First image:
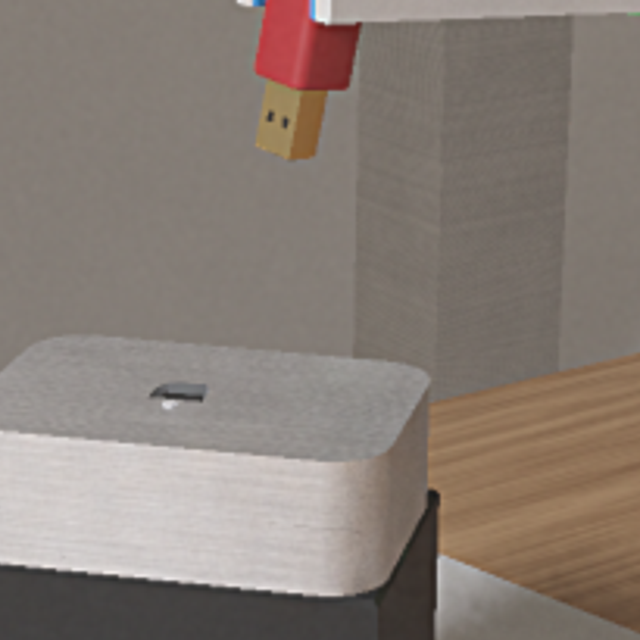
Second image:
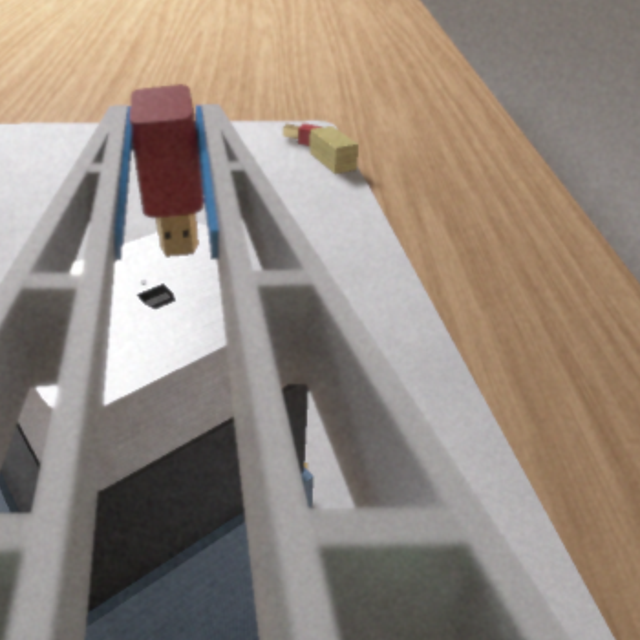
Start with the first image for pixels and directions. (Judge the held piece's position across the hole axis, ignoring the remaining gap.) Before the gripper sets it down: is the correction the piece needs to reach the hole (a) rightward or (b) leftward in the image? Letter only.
b
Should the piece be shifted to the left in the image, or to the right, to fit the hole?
It should be shifted to the left.
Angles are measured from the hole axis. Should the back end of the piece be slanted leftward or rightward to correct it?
It should be slanted leftward.
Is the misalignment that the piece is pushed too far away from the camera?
Yes
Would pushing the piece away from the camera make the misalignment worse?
Yes
